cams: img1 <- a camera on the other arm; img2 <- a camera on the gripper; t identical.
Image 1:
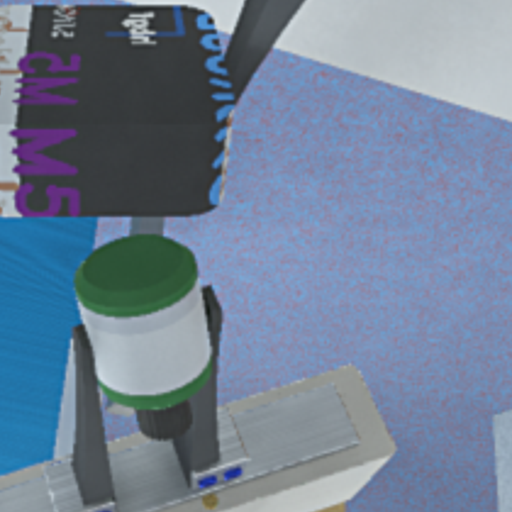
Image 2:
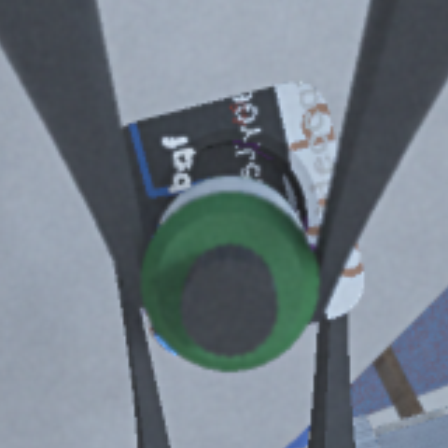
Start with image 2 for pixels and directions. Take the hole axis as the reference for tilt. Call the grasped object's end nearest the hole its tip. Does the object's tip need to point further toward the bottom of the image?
Yes
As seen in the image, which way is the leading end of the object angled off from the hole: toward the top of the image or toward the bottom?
top
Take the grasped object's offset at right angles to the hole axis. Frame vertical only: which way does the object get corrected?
Toward the top
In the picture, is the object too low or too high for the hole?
It's too low in the picture.
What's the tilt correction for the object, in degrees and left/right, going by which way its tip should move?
8.8° left
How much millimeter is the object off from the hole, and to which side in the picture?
4.8 mm to the left
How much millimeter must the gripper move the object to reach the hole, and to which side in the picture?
4.8 mm to the right
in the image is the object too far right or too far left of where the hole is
too far left
